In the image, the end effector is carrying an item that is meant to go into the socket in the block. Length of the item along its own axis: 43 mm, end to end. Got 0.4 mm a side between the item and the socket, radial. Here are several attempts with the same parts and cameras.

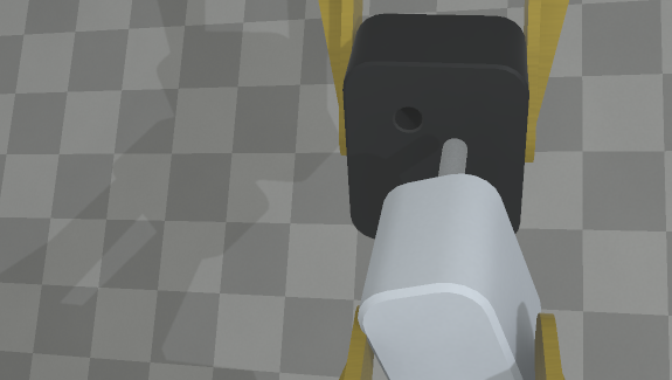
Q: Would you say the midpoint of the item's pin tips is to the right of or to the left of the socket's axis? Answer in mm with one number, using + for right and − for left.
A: 12
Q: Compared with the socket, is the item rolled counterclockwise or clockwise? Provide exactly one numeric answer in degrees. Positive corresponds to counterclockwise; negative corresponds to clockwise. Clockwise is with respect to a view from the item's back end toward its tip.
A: 19
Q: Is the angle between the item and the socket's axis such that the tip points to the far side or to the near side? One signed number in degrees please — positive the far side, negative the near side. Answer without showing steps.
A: -1
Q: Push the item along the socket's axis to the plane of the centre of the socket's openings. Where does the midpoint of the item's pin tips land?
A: [472, 164]
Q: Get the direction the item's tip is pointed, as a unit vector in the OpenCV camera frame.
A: [0.16, -0.55, 0.82]
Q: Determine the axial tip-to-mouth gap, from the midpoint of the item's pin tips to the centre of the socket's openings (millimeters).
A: 7

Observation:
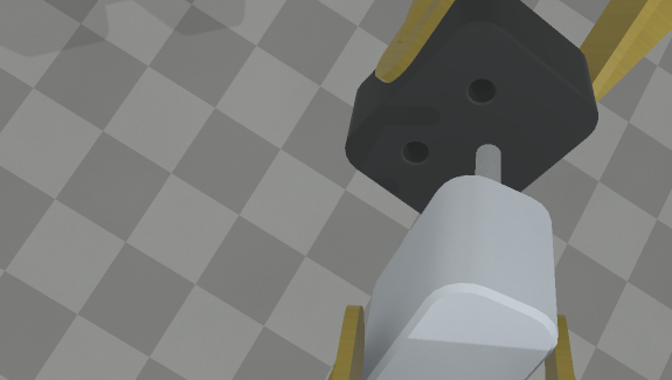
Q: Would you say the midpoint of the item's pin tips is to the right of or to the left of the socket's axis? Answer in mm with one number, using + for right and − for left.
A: 3
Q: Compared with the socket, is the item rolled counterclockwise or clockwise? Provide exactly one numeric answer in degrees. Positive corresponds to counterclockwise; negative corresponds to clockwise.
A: 14
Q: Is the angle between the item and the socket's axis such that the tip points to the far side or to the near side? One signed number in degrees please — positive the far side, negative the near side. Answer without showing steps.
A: -1
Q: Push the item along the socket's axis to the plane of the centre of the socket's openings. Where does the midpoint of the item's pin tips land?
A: [464, 153]
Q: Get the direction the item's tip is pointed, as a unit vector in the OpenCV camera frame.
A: [0.13, -0.54, 0.83]
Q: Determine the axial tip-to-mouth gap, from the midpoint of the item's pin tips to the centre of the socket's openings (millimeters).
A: 11

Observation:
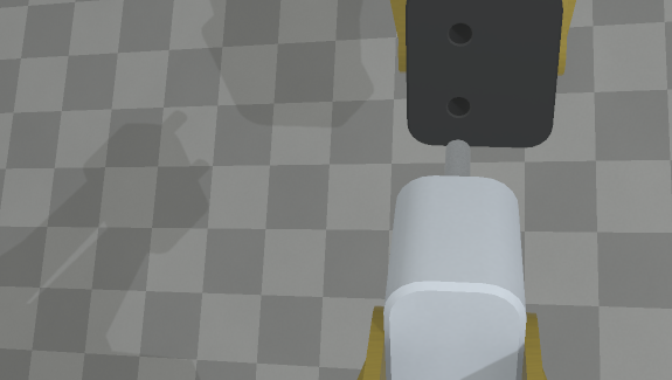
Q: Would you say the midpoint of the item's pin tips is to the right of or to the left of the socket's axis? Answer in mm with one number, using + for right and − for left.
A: 0
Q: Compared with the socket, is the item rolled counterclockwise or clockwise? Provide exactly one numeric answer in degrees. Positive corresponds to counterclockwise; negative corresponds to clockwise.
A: 0
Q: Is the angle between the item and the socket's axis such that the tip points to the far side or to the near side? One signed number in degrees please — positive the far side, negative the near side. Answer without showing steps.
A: 0
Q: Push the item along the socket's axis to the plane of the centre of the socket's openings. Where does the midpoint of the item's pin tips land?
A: [459, 71]
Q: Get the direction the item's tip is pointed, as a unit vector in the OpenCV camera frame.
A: [0.09, -0.53, 0.84]
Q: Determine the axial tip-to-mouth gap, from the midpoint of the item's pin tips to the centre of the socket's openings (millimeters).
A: 43

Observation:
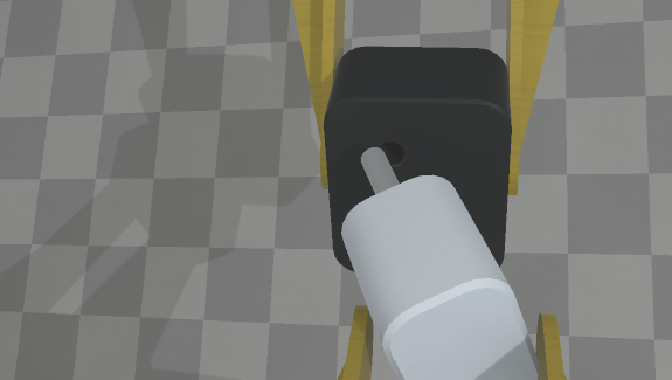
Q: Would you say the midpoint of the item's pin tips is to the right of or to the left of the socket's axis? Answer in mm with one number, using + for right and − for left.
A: -1
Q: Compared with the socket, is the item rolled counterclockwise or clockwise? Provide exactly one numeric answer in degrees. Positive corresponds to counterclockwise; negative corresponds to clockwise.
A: 17
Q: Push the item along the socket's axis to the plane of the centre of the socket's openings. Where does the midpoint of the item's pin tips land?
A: [390, 179]
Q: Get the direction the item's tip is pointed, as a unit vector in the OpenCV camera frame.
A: [-0.27, -0.52, 0.81]
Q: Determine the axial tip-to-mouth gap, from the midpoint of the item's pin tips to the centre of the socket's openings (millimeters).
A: 4

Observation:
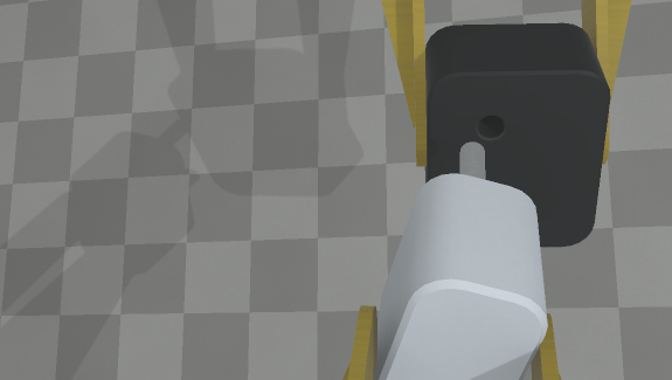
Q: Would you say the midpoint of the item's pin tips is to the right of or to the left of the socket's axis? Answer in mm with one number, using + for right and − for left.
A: -7
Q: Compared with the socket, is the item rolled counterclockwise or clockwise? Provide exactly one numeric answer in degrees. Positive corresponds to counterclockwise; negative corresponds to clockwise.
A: -16
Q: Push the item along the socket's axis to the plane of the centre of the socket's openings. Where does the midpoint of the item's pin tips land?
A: [454, 159]
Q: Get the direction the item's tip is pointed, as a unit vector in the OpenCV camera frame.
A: [0.09, -0.53, 0.84]
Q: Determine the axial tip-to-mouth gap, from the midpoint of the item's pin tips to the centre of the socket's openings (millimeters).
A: 10
